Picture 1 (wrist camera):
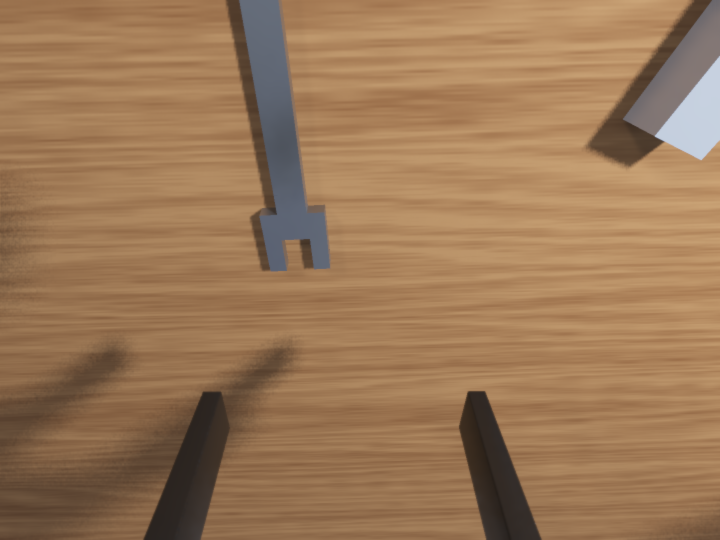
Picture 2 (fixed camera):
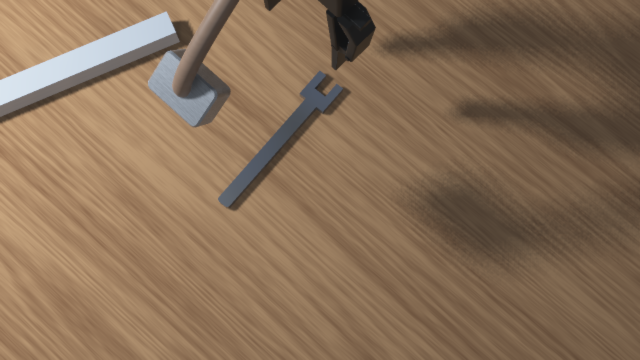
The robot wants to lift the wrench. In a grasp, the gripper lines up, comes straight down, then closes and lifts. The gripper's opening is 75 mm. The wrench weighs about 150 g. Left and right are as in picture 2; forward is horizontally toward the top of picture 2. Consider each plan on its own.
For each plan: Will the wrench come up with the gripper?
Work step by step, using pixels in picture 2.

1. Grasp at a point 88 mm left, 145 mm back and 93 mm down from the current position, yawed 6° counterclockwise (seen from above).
Open fingertips: (185, 192) and (246, 240)
Their height above the table: 3 mm
Way in: clear.
Between the pads: nothing. They close 3 mm to the side of it.
Answer: No.

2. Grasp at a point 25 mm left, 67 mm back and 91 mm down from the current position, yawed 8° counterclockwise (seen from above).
Open fingertips: (252, 114) and (314, 157)
Their height above the table: 4 mm
Way in: clear.
The fingers overlap it by 4 mm from their tips.
Width at the pads: 13 mm
Once gripped, the pads press on it head-on.
Weight: about 150 g
Center of mass: (282, 135), 0 mm horizontally from the middle of where it's gripped
The pads can hold that.
Answer: Yes.

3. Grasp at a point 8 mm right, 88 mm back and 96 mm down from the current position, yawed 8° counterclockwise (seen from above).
Open fingertips: (286, 136) and (349, 181)
Their height above the table: -1 mm
Way in: a finger hits the wrench at (280, 141).
Answer: No.

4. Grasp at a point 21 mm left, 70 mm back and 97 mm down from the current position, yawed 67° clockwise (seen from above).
Open fingertips: (272, 176) and (301, 106)
Their height above the table: -2 mm
Way in: a finger hits the wrench at (312, 102).
Answer: No.
